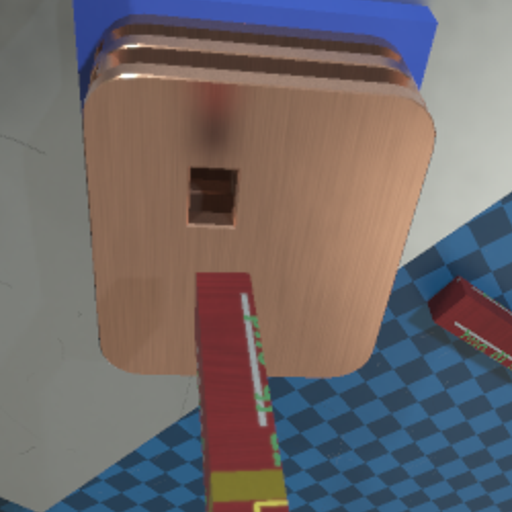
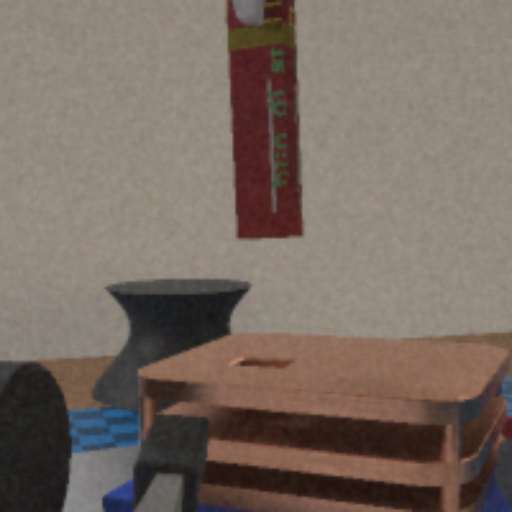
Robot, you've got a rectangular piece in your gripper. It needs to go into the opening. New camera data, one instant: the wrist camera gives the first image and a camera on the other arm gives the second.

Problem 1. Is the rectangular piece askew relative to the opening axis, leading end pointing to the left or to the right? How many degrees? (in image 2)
Right, 2°
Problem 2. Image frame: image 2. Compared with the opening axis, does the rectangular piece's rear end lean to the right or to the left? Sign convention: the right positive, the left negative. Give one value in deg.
-2
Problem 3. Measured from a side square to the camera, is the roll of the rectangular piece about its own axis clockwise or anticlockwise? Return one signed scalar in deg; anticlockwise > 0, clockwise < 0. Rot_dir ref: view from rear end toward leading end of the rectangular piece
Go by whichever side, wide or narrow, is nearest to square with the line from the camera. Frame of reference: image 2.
-21
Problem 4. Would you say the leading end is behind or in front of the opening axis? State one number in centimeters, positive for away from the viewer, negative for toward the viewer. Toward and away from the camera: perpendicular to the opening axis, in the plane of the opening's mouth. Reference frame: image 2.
+0.02
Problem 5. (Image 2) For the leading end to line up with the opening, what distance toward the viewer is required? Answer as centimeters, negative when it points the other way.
+0.02
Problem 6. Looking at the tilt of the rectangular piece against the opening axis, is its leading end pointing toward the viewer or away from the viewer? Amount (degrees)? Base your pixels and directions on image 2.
Toward, 3°
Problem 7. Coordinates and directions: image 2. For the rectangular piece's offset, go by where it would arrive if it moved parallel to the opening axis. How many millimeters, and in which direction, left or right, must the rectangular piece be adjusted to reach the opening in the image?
2.6 mm, left
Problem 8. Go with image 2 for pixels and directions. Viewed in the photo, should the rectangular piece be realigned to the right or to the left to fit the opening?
Left
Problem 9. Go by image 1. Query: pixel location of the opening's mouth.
[212, 198]
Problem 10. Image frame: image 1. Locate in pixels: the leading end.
[221, 302]
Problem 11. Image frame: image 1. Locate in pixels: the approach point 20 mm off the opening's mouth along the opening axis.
[214, 246]
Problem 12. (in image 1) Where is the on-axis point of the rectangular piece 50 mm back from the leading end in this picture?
[241, 484]
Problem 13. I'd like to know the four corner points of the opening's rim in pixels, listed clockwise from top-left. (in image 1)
[190, 168], [238, 171], [233, 227], [188, 224]
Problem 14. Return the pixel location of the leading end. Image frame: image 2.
[270, 238]
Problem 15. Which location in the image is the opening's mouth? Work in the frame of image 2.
[262, 362]
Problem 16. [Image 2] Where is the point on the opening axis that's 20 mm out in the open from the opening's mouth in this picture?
[262, 297]
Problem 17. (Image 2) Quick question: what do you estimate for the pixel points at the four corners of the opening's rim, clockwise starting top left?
[229, 364], [245, 357], [295, 360], [281, 367]
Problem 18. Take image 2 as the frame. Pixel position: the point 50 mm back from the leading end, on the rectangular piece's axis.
[263, 63]
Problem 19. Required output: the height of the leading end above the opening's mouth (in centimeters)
3.75 cm
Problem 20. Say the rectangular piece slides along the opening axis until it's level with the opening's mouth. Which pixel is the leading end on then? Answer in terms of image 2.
[271, 362]
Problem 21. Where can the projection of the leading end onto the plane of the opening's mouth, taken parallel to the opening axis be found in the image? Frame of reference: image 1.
[216, 206]
